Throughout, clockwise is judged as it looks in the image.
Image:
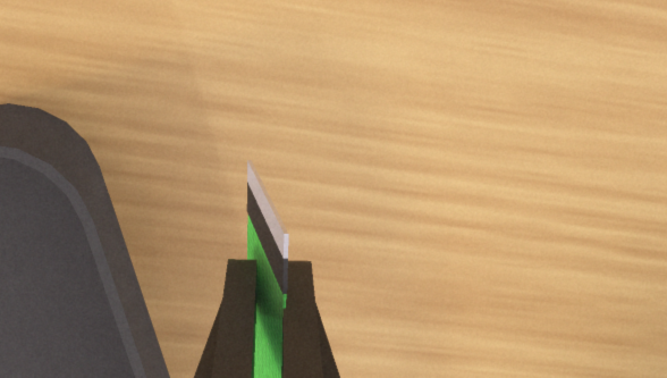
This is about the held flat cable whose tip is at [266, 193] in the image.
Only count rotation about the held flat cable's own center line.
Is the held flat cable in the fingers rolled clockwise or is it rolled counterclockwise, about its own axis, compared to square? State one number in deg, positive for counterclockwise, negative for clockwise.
13
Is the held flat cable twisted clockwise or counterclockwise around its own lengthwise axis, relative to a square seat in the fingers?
counterclockwise
